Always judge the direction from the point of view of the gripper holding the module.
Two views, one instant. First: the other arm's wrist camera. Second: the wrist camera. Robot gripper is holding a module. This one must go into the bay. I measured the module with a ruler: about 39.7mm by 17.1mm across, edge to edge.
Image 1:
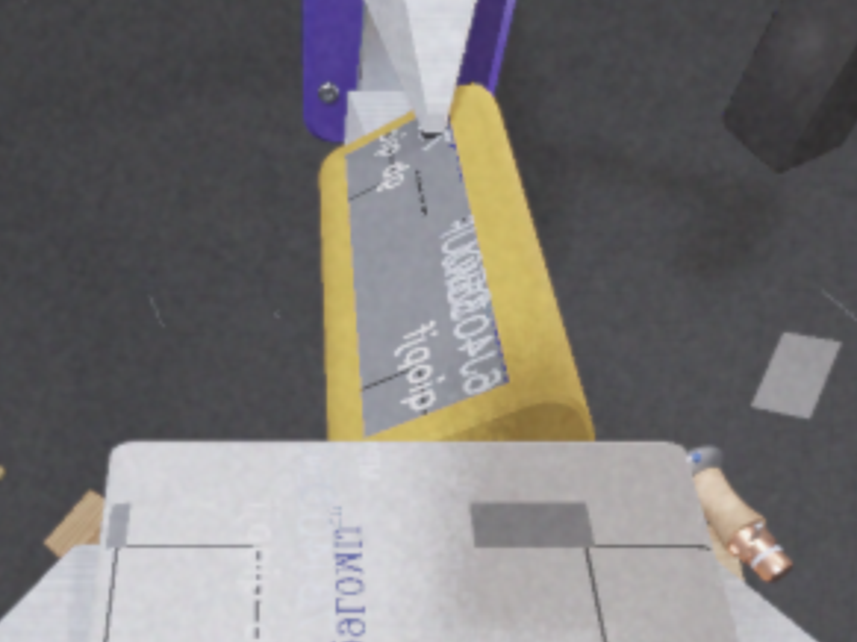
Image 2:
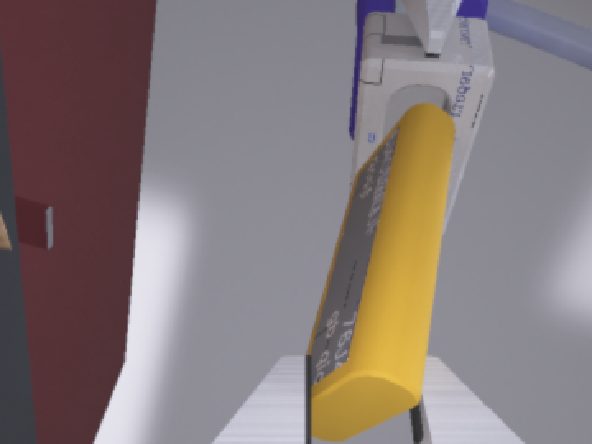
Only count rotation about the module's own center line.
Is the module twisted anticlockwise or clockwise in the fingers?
Clockwise
